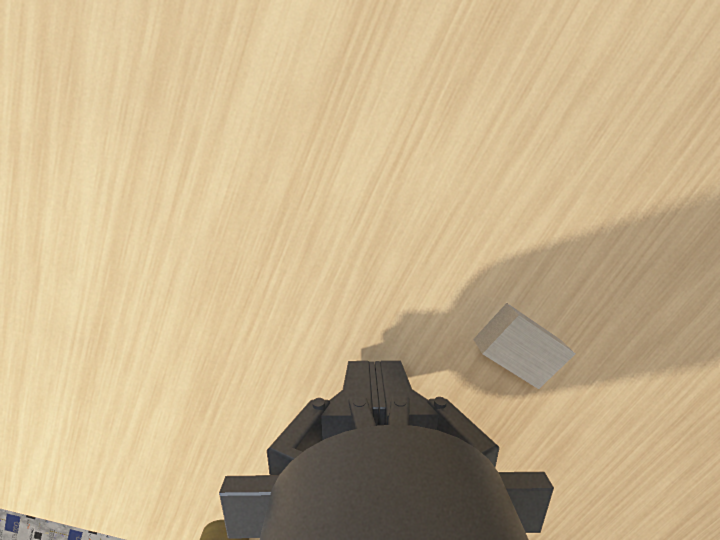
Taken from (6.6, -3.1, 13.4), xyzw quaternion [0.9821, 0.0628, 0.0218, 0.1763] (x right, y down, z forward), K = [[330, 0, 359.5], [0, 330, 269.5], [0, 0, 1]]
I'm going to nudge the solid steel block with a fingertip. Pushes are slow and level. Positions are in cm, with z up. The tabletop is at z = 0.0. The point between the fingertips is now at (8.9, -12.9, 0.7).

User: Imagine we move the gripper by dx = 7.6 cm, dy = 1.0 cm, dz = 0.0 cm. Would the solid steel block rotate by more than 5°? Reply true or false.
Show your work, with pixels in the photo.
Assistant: The push goes from (374, 375) to (537, 374).
In the photo, it goes mostly right.
The center of mass is at (522, 346).
The push's line passes below the center of mass.
Pushing right, below the center of mass, turns it counterclockwise.
Answer: true
